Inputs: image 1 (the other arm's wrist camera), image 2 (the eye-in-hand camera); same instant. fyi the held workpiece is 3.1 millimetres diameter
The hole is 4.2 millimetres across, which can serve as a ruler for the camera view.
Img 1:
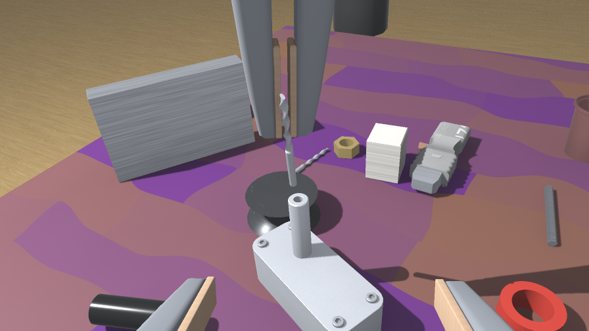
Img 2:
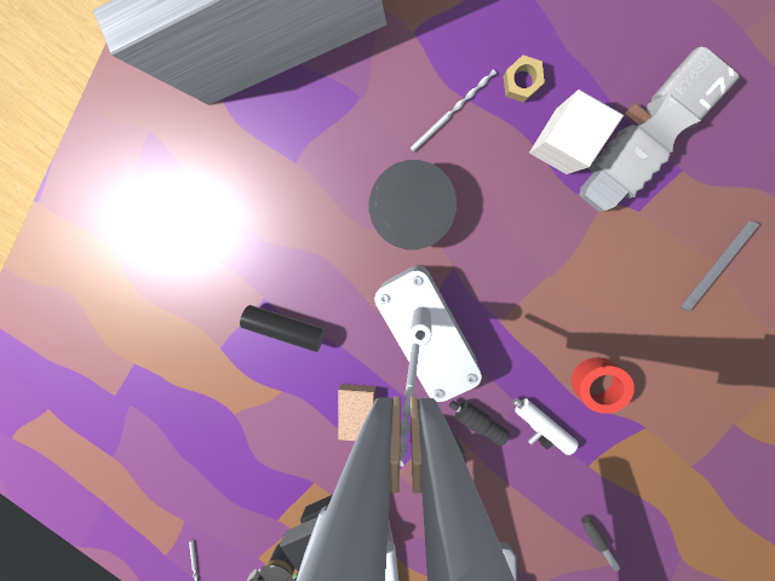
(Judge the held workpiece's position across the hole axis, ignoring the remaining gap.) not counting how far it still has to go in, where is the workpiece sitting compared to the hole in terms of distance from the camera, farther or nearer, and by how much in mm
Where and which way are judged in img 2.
farther, 2 mm
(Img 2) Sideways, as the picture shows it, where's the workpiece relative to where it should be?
Too far left
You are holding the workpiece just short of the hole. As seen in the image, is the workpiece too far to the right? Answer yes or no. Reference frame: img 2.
No
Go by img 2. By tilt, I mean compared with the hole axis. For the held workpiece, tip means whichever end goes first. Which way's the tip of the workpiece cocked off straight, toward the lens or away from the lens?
Toward
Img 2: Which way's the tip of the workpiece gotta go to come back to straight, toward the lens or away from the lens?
Away
